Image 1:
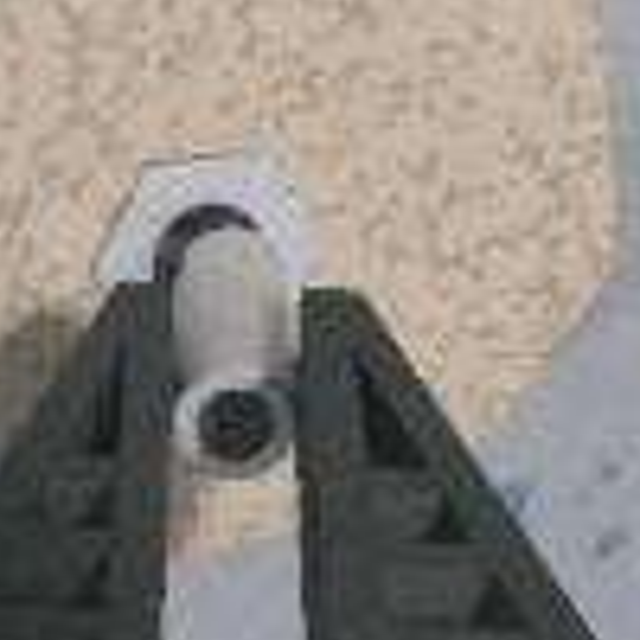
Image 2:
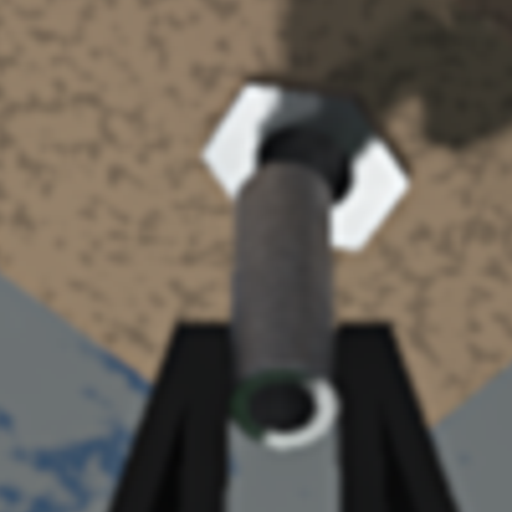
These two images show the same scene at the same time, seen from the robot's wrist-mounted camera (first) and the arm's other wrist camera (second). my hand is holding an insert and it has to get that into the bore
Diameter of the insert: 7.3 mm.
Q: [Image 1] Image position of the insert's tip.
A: (232, 279)
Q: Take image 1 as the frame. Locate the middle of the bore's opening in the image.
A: (209, 259)
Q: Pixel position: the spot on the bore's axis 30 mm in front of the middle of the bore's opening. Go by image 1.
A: (361, 420)
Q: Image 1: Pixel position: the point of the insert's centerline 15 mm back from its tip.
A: (233, 370)
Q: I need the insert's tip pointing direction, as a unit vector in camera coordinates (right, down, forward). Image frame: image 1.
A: [0.10, -0.40, 0.91]
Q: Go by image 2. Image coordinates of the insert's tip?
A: (283, 203)
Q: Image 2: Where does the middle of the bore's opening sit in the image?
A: (304, 169)
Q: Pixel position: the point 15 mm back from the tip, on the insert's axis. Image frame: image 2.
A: (283, 331)
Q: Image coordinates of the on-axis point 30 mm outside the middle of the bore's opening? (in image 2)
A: (174, 439)
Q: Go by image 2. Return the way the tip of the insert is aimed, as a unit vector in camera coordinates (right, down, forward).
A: [0.00, -0.59, 0.81]
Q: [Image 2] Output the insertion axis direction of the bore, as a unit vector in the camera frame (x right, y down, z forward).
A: [0.29, -0.61, 0.74]
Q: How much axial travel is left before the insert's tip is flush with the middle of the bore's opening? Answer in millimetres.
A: 4 mm
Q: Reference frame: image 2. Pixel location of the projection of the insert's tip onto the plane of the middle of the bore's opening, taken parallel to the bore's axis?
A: (300, 168)
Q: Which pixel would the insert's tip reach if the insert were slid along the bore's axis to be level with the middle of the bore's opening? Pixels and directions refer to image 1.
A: (213, 259)
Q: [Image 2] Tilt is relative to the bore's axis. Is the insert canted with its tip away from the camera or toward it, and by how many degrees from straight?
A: Tip away from the camera, 9°
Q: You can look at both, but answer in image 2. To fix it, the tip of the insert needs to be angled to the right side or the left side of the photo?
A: It needs to be angled to the right side.
